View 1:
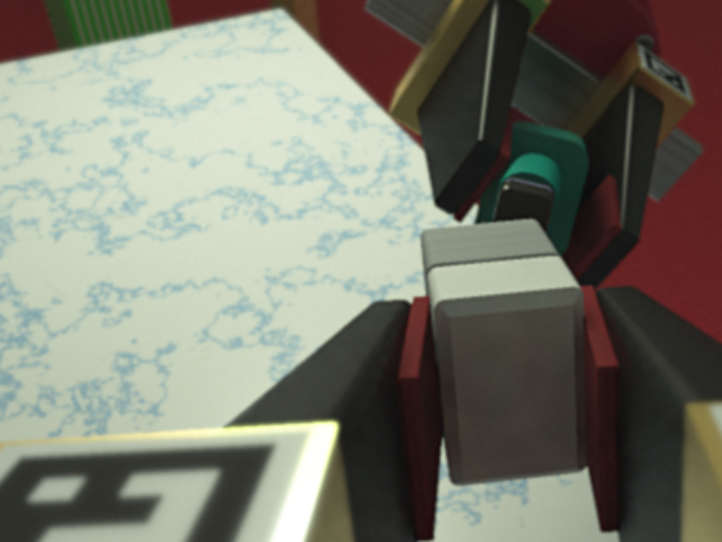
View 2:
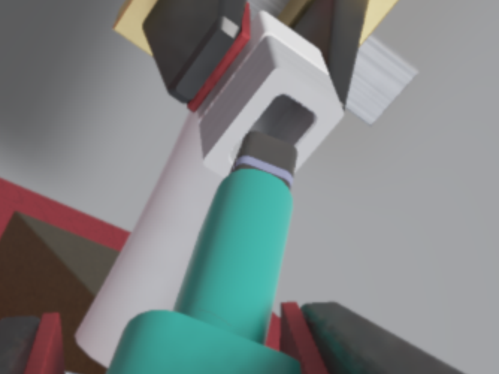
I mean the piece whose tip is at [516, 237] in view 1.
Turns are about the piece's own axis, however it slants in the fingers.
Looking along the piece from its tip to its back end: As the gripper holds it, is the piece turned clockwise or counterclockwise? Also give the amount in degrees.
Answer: counterclockwise, 20 degrees
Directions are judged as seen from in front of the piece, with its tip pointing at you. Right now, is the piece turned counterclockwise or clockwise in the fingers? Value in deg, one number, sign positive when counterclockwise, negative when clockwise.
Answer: 20
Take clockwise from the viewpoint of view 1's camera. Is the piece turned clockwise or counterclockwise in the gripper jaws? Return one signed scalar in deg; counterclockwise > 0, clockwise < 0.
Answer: 20
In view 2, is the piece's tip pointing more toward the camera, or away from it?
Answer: away
